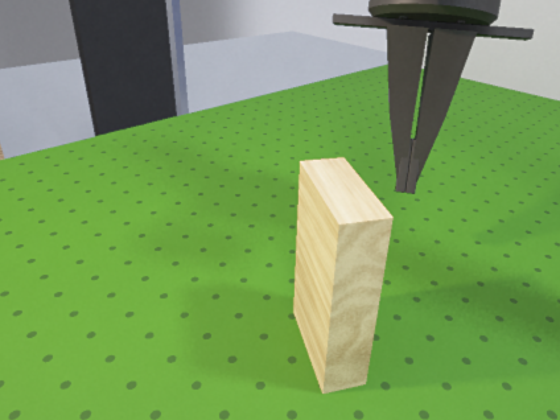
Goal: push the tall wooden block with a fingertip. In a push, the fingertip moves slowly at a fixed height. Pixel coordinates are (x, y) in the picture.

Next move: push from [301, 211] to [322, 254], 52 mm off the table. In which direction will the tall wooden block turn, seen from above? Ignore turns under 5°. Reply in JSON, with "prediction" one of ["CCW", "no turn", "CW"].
{"prediction": "no turn"}
